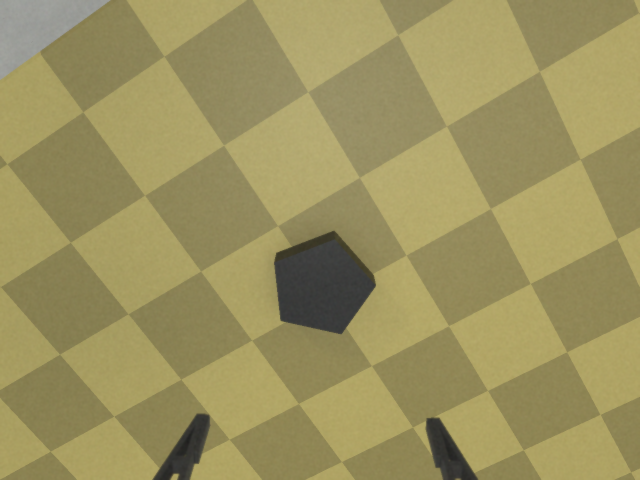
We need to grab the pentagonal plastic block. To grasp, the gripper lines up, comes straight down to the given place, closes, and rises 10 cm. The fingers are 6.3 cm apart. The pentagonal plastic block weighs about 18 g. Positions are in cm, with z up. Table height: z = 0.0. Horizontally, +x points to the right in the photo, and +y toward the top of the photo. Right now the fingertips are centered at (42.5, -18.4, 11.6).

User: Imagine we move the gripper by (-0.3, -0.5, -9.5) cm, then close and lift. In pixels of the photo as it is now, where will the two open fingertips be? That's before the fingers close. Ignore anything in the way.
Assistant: (244, 295) and (383, 297)

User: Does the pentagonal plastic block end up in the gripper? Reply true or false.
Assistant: false

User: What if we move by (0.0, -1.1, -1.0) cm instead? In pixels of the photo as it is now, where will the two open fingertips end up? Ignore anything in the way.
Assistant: (218, 428) and (418, 432)

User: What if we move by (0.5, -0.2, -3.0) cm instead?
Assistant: (241, 368) and (425, 371)

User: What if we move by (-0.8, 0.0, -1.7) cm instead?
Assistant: (196, 385) and (392, 388)

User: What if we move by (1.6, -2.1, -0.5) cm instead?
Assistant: (269, 465) and (471, 468)

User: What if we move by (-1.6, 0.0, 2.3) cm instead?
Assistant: (129, 475) and (376, 479)

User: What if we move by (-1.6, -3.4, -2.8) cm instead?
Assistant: (185, 449) and (361, 452)
